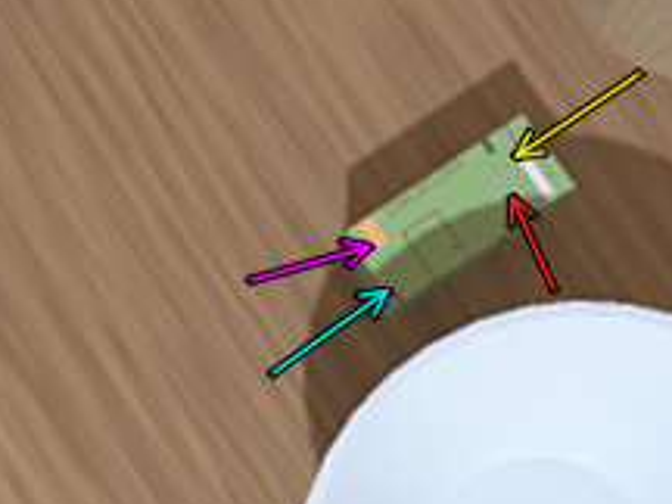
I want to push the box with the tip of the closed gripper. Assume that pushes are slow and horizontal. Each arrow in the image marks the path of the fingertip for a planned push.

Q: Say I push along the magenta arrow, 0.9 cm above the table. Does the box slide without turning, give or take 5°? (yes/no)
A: yes
